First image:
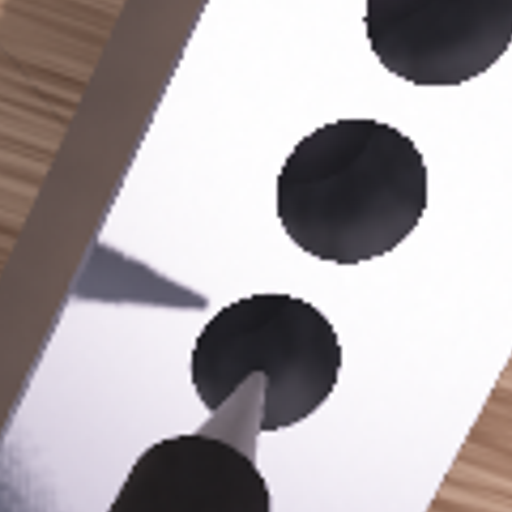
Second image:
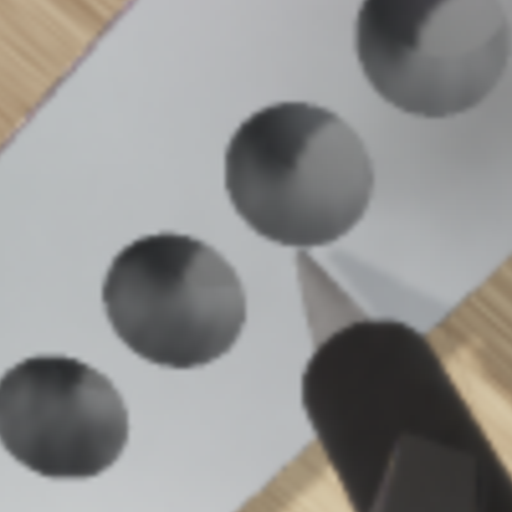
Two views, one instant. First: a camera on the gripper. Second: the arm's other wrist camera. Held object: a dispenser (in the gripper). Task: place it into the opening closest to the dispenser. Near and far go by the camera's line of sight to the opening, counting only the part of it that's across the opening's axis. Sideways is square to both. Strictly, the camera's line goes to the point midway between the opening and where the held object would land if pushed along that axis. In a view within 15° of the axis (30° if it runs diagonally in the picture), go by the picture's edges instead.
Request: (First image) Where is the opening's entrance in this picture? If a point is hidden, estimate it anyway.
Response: (266, 363)

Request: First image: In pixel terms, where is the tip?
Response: (257, 378)

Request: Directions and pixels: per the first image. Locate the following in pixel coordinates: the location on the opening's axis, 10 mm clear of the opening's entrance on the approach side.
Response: (284, 408)

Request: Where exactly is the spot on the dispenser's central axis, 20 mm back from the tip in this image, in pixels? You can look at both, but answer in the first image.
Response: (208, 481)

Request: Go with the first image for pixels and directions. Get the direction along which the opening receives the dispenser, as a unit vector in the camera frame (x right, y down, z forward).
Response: [-0.06, -0.34, 0.94]

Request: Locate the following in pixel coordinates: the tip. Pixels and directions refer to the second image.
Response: (301, 257)

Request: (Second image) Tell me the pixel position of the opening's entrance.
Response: (298, 176)

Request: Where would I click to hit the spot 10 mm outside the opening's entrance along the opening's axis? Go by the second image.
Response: (286, 210)

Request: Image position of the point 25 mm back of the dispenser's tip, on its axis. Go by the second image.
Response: (374, 391)

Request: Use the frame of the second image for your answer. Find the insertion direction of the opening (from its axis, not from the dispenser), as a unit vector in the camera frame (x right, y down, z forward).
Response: [0.01, -0.52, 0.85]

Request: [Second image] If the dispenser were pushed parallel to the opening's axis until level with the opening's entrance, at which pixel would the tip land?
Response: (313, 218)

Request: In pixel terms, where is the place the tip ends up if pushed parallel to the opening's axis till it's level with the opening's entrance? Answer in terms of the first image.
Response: (238, 330)

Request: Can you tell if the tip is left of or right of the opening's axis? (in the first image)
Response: left

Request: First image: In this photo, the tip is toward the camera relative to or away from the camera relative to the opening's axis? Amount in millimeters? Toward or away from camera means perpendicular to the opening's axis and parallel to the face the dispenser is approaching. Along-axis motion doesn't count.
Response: toward, 4.3 mm

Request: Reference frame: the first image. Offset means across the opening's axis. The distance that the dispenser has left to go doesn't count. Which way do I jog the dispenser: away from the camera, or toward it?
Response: away

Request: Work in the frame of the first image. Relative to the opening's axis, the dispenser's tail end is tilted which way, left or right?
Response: left

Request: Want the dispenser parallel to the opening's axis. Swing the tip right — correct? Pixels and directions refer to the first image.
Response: no

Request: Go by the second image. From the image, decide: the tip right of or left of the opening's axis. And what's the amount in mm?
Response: right, 2.7 mm

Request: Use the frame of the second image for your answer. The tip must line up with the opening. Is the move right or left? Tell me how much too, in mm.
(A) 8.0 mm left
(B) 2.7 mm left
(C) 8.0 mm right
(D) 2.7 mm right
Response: B
